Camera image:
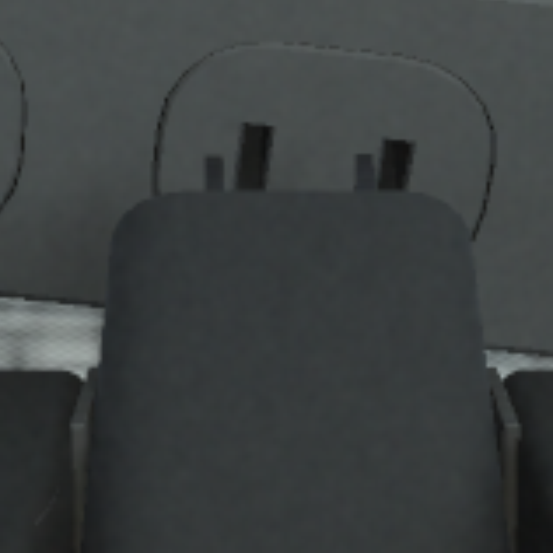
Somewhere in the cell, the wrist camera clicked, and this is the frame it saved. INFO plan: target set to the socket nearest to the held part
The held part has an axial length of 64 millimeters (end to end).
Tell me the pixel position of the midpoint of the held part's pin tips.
(288, 182)
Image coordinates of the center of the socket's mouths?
(322, 170)
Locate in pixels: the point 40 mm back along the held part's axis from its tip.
(293, 510)
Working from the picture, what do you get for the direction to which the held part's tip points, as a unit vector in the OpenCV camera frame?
[0.02, -0.60, 0.80]
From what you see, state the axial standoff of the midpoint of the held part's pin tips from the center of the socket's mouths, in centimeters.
0.86 cm
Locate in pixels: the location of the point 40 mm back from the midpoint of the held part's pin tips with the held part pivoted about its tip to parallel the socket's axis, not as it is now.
(289, 461)
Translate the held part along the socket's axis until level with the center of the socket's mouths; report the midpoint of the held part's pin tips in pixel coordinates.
(288, 135)
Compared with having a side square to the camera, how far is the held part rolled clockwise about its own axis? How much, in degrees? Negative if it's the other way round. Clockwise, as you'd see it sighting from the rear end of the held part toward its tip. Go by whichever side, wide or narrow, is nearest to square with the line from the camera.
1
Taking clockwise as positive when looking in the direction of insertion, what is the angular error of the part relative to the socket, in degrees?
-7°
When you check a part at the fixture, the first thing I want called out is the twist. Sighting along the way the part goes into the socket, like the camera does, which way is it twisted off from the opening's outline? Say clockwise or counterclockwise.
counterclockwise
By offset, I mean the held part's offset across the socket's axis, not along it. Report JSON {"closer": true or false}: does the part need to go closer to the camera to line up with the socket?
{"closer": false}
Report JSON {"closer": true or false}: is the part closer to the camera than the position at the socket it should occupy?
{"closer": true}
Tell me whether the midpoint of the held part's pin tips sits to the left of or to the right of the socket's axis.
Left
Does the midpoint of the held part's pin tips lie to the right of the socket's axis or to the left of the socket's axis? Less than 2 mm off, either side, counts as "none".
Left
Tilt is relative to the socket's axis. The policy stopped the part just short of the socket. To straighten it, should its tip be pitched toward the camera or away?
Its tip should be pitched away from the camera.
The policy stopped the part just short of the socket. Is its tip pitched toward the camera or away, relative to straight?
Its tip is pitched toward the camera.
